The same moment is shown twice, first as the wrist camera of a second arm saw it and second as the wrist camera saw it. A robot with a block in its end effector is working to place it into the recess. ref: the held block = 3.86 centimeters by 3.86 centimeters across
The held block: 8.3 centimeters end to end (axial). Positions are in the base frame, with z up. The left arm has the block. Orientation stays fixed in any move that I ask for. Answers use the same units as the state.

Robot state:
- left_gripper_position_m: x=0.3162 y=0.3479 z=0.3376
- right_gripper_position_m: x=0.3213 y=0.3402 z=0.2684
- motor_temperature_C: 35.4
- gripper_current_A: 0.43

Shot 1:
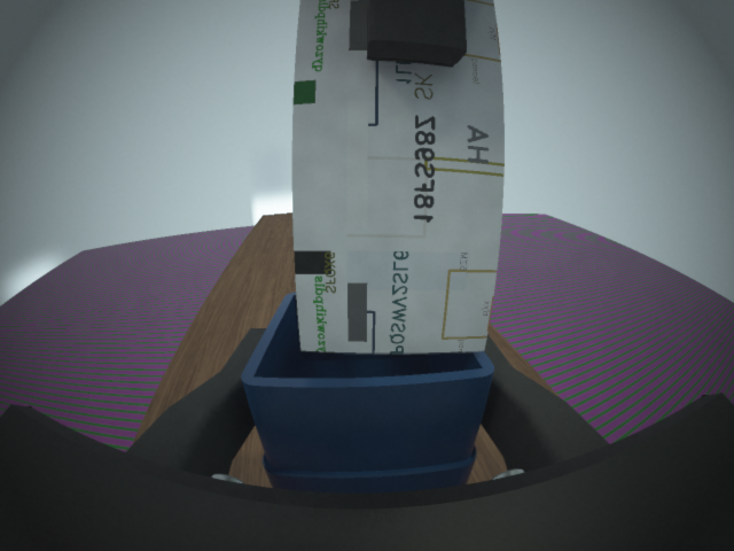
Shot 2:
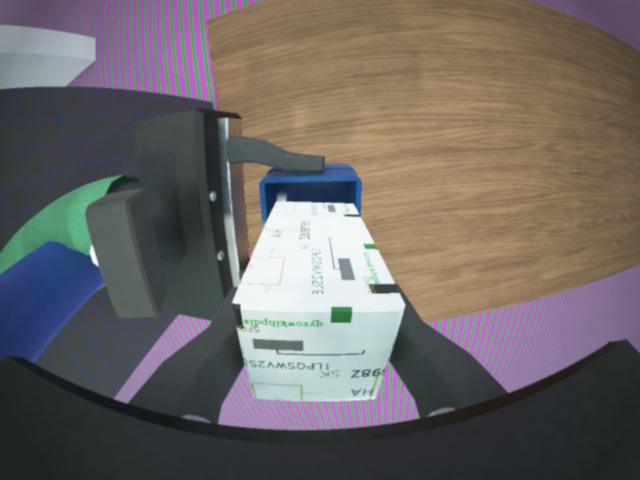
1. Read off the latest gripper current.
0.43 A
